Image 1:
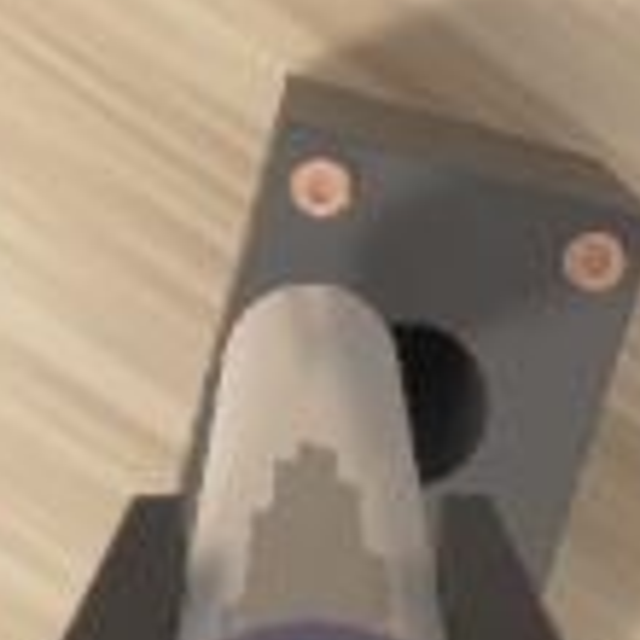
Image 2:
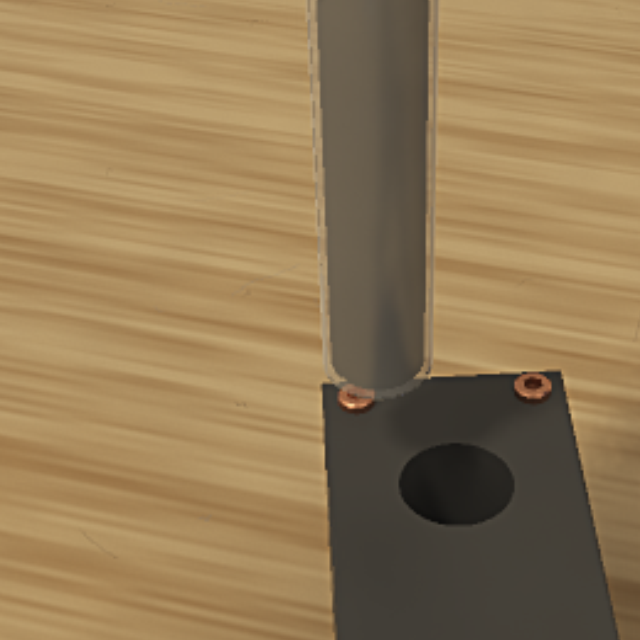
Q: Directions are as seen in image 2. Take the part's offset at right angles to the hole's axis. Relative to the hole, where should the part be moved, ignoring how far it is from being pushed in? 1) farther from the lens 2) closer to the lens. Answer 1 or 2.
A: 2
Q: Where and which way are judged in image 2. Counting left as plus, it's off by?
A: 12 mm
